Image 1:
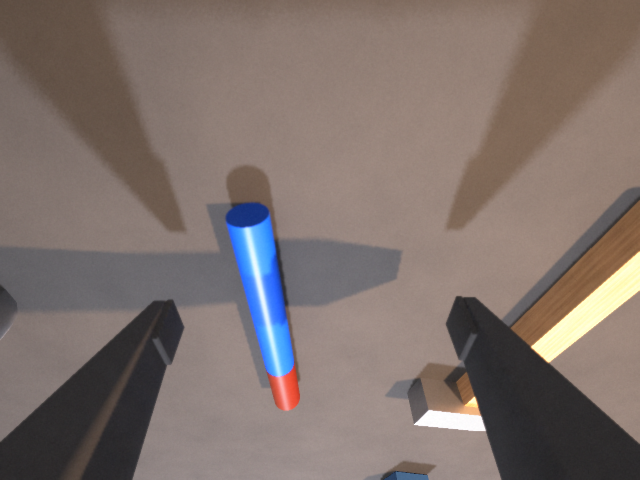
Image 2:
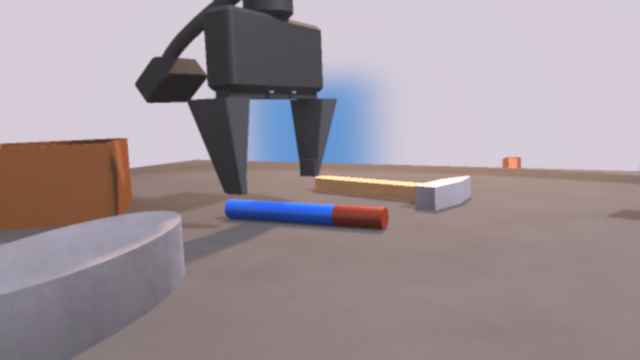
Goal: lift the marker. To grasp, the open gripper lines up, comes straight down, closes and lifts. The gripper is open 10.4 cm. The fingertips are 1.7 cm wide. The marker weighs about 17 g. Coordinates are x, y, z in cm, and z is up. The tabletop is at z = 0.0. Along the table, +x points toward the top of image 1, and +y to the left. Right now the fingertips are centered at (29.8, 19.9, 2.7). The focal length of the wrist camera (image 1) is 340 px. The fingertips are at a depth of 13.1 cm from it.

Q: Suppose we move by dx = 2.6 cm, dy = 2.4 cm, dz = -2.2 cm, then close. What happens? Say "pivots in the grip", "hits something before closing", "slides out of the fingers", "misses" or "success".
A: success

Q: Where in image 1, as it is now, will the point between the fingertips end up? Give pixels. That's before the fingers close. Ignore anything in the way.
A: (252, 224)

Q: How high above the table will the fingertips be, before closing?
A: 0.5 cm
